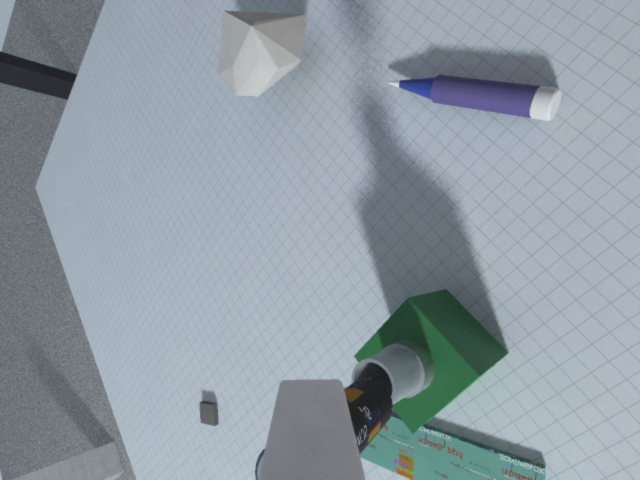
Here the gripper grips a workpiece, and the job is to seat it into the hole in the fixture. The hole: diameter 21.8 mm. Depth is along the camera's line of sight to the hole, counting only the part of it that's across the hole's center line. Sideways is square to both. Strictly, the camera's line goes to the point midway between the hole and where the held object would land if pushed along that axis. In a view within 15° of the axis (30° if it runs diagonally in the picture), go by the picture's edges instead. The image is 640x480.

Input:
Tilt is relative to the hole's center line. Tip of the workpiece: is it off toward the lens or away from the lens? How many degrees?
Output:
Away from the lens, 10°
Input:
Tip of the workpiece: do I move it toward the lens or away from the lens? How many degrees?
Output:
Toward the lens, 10°
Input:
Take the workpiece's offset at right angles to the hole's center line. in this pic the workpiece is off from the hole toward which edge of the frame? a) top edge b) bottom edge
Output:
b
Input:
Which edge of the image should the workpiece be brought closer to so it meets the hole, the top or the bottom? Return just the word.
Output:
top
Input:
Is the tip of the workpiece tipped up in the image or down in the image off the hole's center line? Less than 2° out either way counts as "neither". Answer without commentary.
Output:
Up
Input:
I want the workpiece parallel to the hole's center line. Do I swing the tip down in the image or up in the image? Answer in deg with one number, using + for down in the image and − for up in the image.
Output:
6
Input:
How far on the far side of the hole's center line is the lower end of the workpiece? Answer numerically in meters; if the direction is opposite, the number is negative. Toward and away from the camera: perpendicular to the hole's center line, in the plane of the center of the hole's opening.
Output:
-0.0105
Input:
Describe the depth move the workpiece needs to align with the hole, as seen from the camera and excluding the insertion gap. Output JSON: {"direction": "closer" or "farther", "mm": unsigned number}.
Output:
{"direction": "farther", "mm": 10.5}
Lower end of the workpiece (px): (369, 402)
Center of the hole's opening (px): (372, 384)
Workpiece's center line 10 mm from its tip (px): (361, 410)
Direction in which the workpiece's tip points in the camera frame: [0.46, 0.04, 0.89]
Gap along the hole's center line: 0.0228 m
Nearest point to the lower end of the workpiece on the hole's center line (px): (346, 398)
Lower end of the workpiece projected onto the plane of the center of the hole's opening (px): (394, 388)
